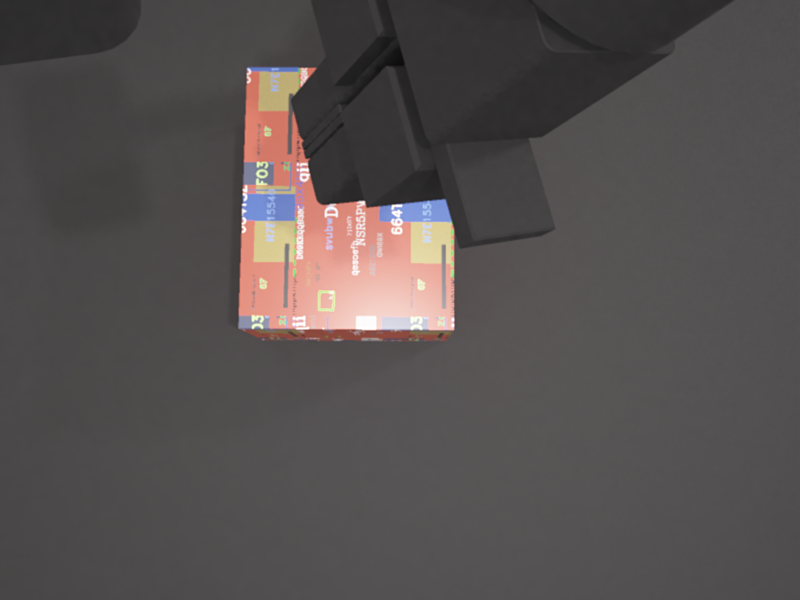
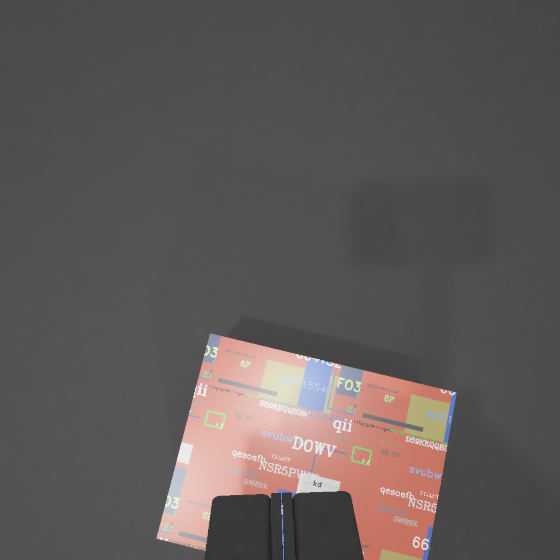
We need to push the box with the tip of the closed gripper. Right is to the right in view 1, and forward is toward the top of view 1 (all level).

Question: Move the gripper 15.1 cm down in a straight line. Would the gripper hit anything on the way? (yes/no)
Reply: yes
